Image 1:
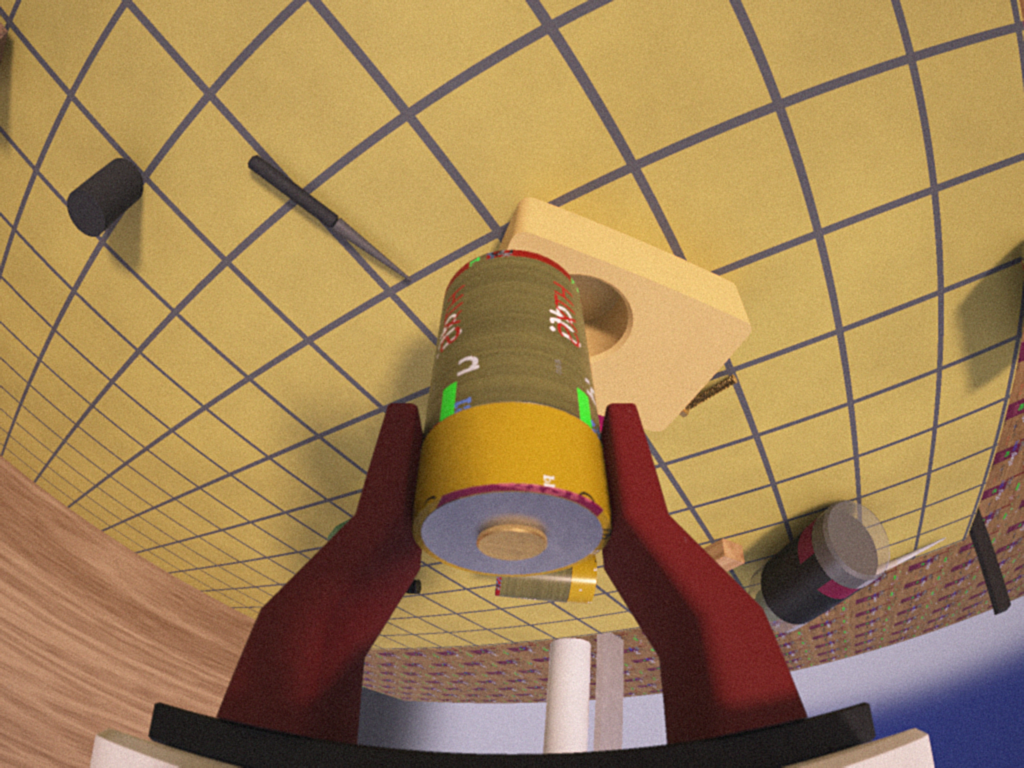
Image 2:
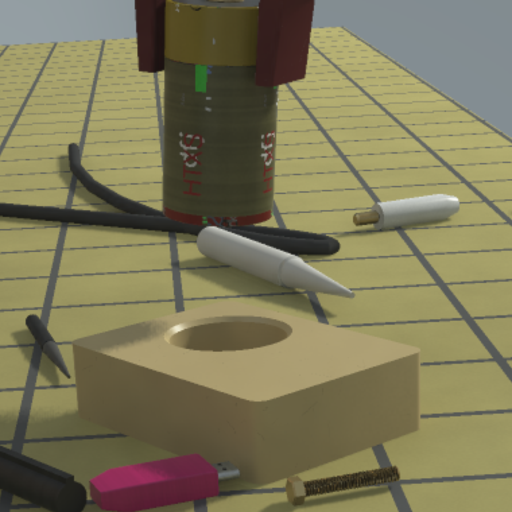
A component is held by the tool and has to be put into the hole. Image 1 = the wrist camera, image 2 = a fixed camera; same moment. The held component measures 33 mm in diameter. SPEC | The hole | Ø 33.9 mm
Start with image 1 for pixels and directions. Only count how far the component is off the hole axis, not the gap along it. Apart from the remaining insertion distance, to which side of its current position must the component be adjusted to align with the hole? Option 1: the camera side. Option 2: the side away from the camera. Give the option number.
2
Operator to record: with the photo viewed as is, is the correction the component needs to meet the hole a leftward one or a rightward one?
Rightward
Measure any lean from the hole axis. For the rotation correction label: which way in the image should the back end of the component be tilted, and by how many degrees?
Left, 5°
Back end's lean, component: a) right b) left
a
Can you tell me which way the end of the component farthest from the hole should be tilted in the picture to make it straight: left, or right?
Left
